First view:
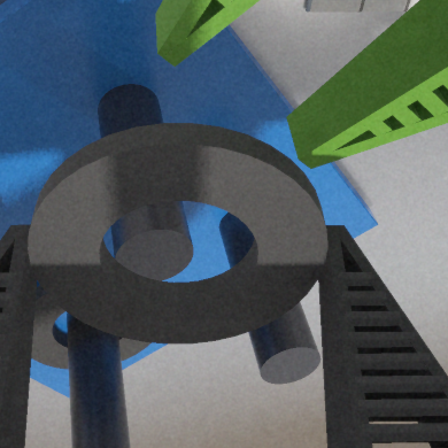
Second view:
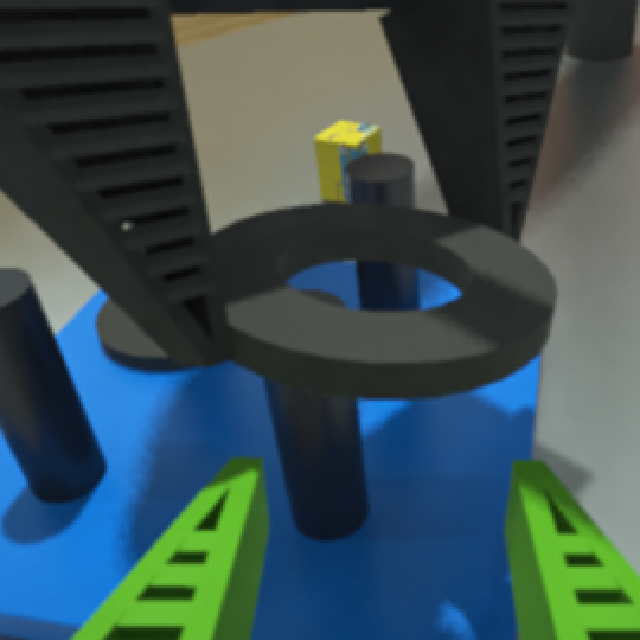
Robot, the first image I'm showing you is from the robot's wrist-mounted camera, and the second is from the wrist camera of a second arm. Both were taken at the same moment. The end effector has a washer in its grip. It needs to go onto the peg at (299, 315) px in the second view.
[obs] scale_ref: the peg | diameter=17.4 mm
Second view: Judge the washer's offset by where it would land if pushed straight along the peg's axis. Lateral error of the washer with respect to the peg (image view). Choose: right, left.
Right
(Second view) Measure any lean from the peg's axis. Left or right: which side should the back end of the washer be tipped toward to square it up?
Left
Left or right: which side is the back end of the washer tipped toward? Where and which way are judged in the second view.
Right
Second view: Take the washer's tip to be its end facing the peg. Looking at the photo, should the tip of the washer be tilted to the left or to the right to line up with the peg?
To the right.
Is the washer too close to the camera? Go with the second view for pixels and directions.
Yes.
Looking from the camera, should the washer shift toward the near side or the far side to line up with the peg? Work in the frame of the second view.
Far side
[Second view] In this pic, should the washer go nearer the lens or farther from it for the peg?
Farther
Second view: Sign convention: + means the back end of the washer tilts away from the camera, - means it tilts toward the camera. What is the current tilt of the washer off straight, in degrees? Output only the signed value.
+6
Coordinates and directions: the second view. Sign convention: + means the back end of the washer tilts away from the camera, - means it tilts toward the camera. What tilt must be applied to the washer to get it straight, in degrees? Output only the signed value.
-6
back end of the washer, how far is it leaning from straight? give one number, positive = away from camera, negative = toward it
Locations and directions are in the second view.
+6°
